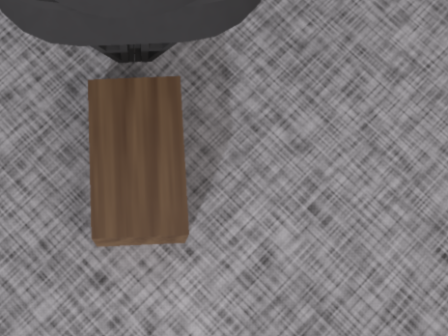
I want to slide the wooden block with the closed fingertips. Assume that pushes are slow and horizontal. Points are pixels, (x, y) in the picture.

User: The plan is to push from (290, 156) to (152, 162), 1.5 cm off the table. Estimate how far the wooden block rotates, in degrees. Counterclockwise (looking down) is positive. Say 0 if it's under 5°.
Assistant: 0
